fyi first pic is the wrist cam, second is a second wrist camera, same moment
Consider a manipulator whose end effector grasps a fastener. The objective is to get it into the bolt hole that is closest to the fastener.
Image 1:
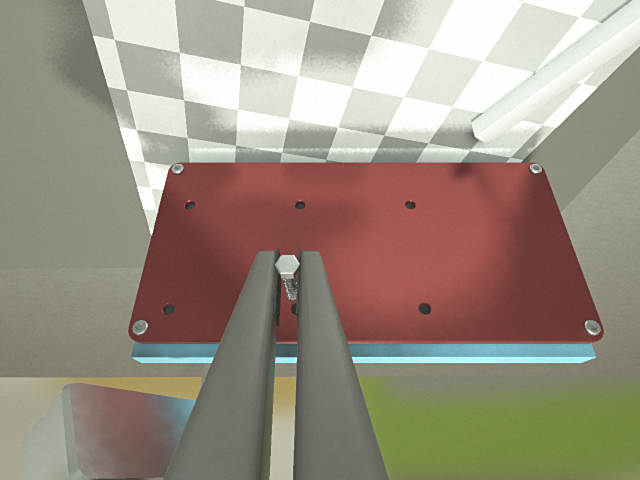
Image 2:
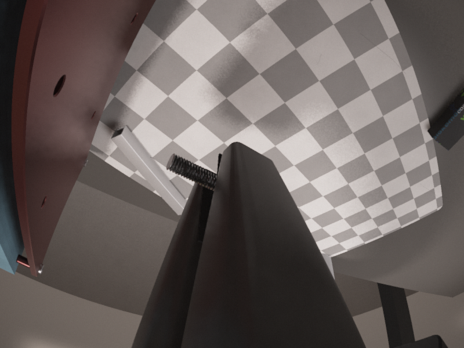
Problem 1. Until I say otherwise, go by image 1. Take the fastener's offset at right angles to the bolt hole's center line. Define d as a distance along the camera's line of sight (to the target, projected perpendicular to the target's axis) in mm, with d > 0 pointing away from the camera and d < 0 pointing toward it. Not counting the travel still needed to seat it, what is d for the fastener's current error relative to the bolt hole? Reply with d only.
-5.6
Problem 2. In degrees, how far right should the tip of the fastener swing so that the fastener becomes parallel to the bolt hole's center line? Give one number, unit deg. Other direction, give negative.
-0.1
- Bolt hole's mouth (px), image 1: (296, 308)
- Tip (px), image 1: (292, 294)
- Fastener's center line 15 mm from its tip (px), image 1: (289, 276)
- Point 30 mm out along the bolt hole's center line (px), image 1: (292, 279)
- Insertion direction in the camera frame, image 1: [0.00, 0.50, 0.87]
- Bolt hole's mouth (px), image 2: (59, 85)
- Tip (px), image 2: (169, 161)
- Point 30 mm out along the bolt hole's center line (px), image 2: (176, 143)
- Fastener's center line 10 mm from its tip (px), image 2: (209, 179)
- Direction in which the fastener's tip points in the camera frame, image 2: [-0.82, -0.40, -0.42]
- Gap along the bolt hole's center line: 29.7 mm
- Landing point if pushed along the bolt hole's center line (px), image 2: (46, 101)
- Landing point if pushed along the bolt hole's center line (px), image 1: (297, 321)
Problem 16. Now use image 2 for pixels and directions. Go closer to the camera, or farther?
Farther.
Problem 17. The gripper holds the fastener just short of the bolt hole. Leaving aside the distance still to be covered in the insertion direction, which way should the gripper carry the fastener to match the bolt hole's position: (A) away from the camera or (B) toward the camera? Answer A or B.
A
